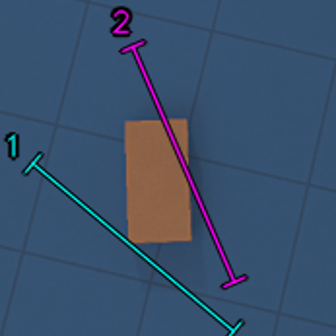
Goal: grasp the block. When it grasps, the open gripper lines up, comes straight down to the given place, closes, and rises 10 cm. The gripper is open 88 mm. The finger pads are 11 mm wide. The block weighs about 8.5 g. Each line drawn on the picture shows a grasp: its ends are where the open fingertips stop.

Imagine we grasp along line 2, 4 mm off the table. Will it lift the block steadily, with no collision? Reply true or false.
false
